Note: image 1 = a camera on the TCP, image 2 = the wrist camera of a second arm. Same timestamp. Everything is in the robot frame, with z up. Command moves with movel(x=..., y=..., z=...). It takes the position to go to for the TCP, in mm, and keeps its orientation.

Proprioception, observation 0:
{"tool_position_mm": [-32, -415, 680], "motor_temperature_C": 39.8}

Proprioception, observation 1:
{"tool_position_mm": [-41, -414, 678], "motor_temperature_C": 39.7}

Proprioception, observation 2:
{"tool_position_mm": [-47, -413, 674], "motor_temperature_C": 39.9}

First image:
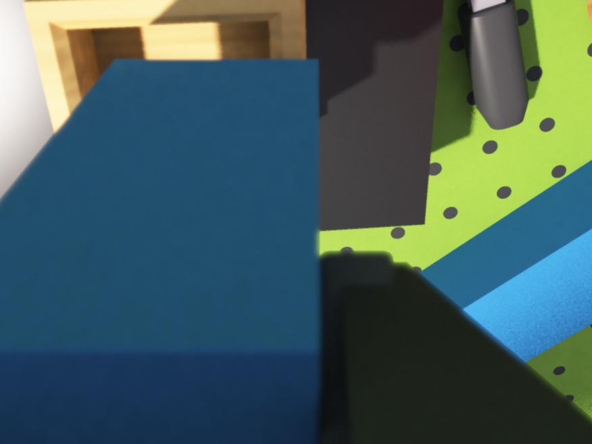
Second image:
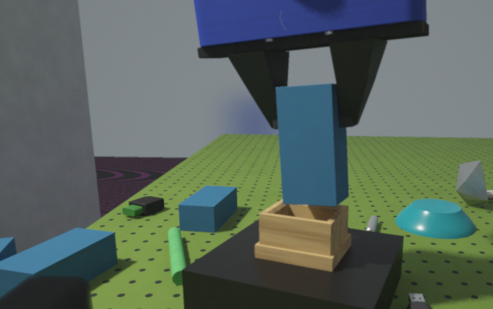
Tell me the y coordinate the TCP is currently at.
-413 mm
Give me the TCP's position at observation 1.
[-41, -414, 678]
